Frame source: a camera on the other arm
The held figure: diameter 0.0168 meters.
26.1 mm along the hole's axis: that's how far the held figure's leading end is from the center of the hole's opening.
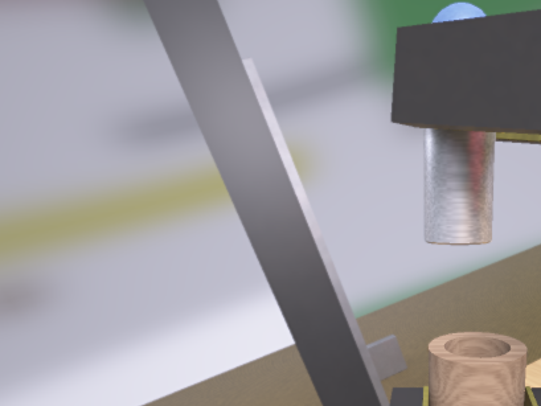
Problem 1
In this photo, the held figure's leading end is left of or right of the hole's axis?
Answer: left
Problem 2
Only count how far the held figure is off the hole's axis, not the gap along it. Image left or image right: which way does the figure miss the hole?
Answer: Image left
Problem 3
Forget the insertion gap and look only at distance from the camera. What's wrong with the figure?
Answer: Too far from the camera.
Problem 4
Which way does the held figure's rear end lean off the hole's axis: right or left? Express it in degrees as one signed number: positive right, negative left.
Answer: 0
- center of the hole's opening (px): (477, 346)
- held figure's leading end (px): (457, 242)
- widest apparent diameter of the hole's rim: 67 px
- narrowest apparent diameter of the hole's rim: 22 px
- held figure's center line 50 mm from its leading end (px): (460, 11)
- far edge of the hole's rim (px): (476, 336)
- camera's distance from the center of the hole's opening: 11.0 cm
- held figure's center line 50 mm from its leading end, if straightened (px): (460, 11)
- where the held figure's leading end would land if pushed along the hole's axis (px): (456, 341)
